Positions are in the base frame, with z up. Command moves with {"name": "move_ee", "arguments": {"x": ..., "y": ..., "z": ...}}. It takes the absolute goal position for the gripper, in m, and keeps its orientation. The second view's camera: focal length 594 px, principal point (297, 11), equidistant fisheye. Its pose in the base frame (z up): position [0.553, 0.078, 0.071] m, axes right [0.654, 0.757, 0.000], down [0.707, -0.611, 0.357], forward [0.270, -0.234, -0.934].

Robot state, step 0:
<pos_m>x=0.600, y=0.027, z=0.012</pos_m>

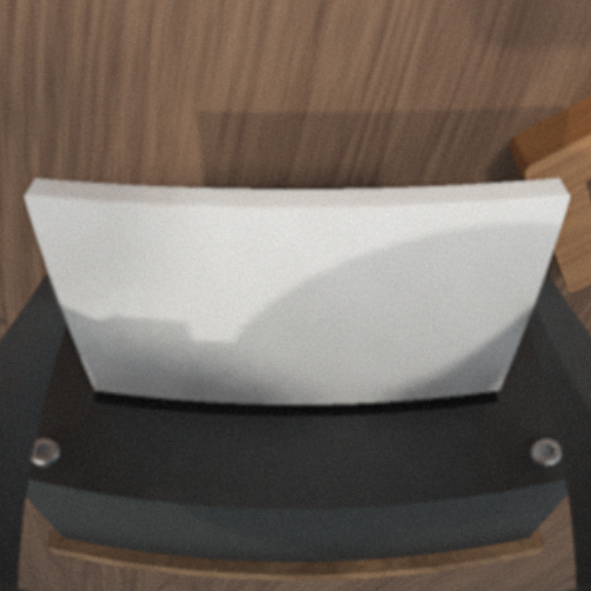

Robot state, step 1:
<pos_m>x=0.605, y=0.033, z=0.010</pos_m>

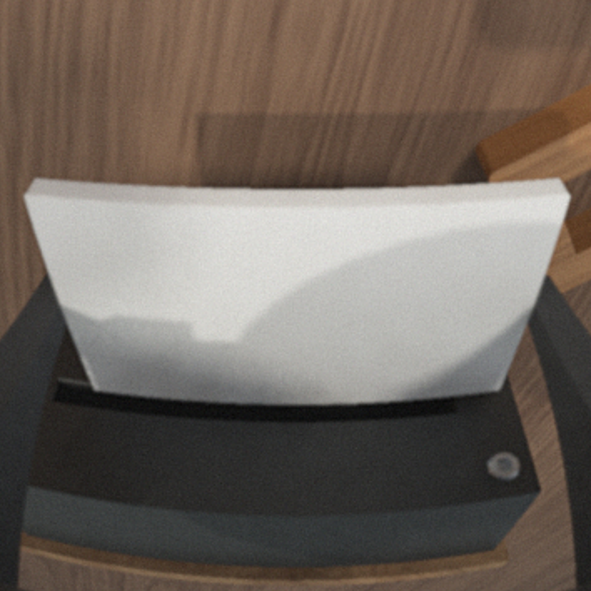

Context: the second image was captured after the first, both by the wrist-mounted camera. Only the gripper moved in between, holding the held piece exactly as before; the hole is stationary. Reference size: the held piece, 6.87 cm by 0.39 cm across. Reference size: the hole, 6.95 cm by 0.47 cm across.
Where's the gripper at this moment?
x=0.605, y=0.033, z=0.010
